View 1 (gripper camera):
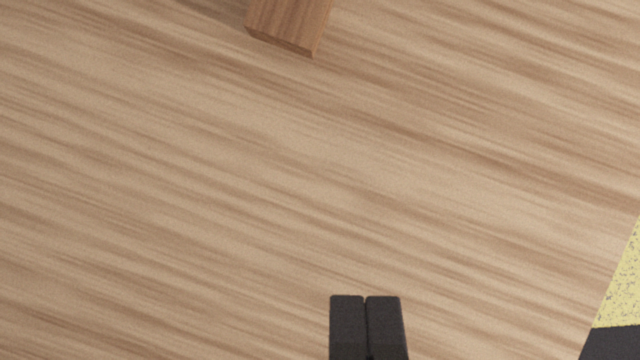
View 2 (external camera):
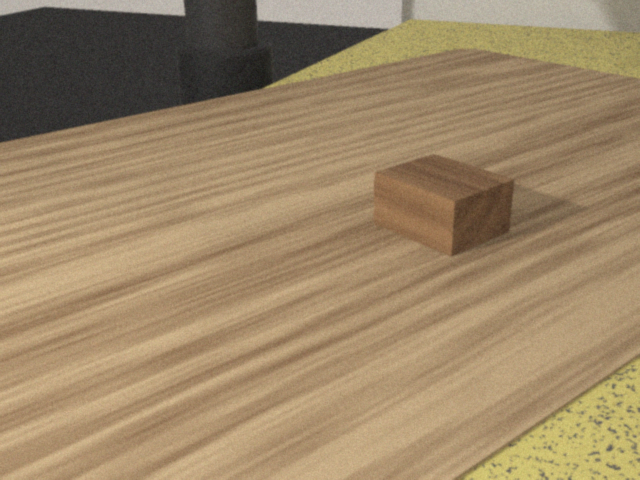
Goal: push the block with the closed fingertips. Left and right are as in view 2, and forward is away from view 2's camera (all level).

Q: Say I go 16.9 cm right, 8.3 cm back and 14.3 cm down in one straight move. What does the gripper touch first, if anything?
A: Nothing
